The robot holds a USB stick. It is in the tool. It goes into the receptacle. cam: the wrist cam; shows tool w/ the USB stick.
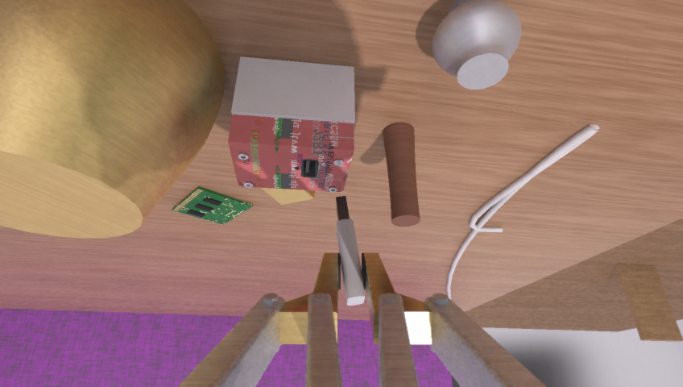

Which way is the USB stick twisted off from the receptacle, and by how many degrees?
Counterclockwise, 7°

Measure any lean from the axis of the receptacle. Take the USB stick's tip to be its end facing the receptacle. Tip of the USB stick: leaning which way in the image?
Left

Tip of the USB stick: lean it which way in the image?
Right

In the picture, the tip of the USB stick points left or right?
left

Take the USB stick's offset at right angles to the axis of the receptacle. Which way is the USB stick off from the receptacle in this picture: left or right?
right

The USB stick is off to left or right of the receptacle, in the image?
Right

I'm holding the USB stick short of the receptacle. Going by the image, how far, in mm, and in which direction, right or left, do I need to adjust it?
13.9 mm, left

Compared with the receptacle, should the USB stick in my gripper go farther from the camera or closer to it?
It should go closer to the camera.

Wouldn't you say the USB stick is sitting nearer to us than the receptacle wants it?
No

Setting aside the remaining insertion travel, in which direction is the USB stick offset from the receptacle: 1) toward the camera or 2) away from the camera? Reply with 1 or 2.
2
